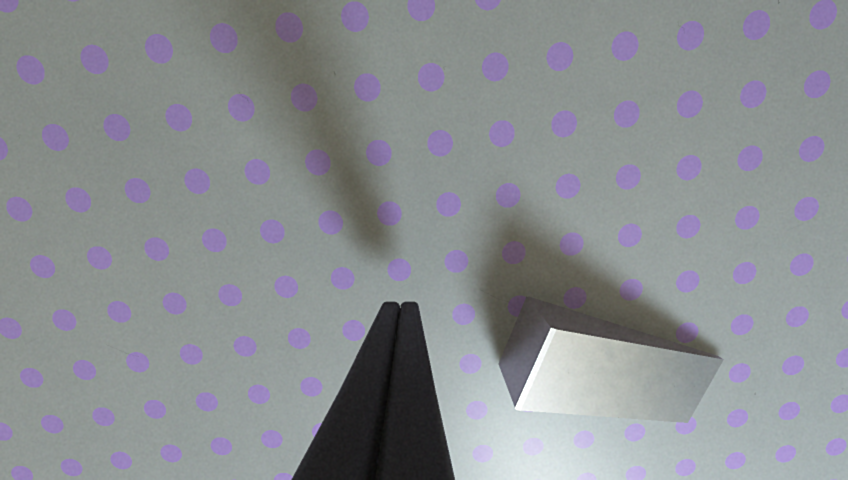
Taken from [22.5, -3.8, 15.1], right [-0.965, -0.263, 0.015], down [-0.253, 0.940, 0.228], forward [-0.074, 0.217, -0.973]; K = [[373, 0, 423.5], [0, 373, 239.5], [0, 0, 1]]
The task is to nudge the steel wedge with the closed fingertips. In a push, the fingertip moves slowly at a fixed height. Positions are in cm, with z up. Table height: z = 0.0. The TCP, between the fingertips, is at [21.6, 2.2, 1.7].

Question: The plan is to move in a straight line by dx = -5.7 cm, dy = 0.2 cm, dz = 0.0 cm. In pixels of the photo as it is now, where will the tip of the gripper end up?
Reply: [538, 353]

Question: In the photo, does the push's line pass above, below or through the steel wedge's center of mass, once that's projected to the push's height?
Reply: Through it

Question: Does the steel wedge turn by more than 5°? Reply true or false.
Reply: false

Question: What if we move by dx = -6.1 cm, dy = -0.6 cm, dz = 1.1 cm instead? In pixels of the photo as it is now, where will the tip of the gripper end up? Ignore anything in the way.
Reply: [564, 353]

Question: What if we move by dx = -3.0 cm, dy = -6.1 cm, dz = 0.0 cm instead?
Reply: [525, 179]
